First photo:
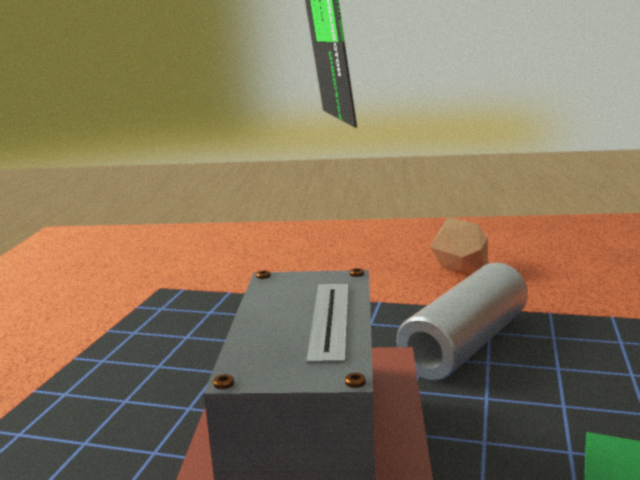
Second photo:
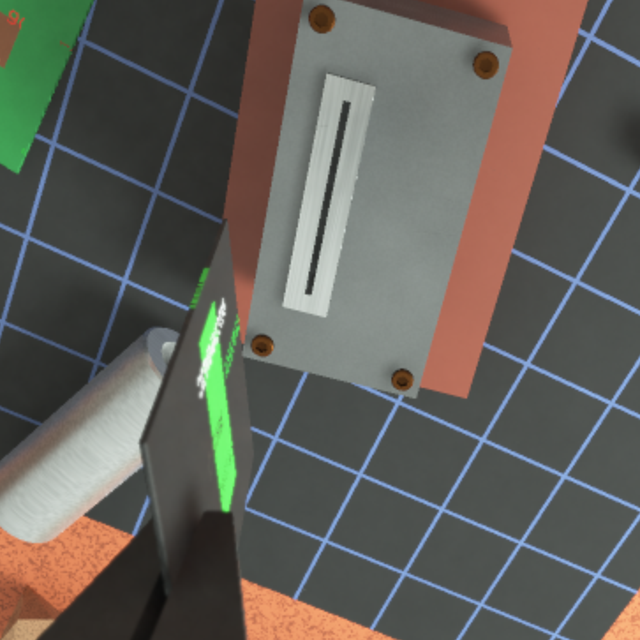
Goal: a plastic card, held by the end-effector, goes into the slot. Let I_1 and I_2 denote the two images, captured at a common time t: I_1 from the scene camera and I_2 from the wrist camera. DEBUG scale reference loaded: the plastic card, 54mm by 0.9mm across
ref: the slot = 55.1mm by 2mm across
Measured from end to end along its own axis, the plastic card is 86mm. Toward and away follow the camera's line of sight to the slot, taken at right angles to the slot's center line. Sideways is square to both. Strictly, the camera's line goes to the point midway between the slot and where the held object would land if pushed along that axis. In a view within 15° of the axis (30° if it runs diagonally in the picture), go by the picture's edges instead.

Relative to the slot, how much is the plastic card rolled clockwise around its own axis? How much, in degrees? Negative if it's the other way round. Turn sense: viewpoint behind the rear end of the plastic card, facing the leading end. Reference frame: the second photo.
-14
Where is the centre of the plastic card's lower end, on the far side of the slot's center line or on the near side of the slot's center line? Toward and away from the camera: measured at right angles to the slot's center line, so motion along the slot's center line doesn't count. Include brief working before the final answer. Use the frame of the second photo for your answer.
The second photo: leading end at x=239, y=344, slot at x=326, y=202
The first photo: leading end at x=338, y=118, slot at x=329, y=317
Let g be the gap along the axis, d the offset away from the second photo's camera, and s the offset to the right in the second photo
s ≈ -2.5 mm
In the second photo it looks 34.4 mm out along the axis: 0.3 g + 0.95 d + 0.01 s = 34.4
In the first photo it looks 71.6 mm out along the axis: 0.9 g + 0.41 d + 0.14 s = 71.6
Solving: g = 74.1 mm, d = 12.8 mm
Final answer: Far side
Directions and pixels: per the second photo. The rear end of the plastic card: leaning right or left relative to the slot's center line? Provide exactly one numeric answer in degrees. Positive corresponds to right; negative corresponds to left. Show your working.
Leading end at x=239, y=344
50 mm back along its center line: x=208, y=472
If it were straight, that would be at x=172, y=467
The difference has a component of 34.4 px right
At about 6.23 px/mm, that's 34.4 / 6.23 = 5.5 mm
Its rear end leans asin(5.5 / 50) = 6° that way, so its leading end points left
Final answer: 6
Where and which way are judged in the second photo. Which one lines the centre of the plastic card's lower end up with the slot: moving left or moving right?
Right
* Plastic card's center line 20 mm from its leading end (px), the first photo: x=329, y=62
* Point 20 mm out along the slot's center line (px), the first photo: x=327, y=269
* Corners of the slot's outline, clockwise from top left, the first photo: x=330, y=289, x=335, y=289, x=329, y=351, x=323, y=351
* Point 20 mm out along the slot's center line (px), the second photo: x=315, y=224
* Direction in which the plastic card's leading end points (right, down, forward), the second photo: [-0.08, -0.49, 0.87]
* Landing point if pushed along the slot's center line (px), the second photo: x=297, y=236
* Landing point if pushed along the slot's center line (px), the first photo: x=345, y=304
